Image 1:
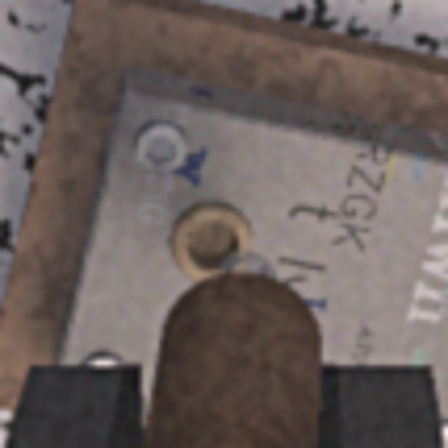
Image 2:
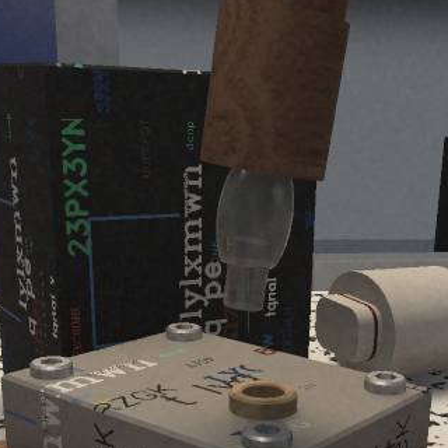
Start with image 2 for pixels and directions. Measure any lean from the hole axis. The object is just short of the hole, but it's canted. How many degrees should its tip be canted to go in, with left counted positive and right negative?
-7°
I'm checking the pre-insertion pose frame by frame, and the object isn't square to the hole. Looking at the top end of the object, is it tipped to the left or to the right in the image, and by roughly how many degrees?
To the right, about 7°
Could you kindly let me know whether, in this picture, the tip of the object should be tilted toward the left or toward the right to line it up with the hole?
The tip should be tilted toward the right.
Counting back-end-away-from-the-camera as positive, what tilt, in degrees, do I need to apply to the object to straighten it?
-2 degrees
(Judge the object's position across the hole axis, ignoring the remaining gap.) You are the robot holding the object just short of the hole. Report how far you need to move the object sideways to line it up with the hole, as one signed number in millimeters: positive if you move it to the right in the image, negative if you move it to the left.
+3.2 mm
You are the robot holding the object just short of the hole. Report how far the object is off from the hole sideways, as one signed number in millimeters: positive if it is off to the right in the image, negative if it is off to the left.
-3.2 mm
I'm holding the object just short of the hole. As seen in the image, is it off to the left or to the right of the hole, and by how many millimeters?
To the left, 3.2 mm
